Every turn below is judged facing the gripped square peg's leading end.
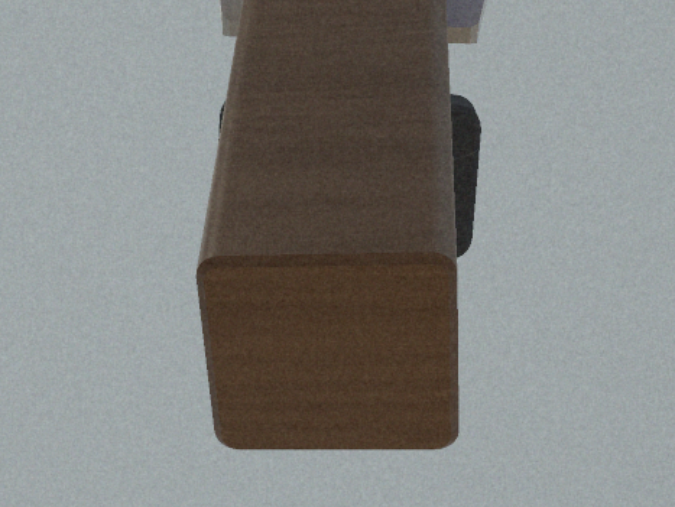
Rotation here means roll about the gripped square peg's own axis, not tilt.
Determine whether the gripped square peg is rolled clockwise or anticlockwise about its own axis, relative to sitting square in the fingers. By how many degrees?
4° anticlockwise

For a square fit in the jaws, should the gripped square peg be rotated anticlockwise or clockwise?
Clockwise
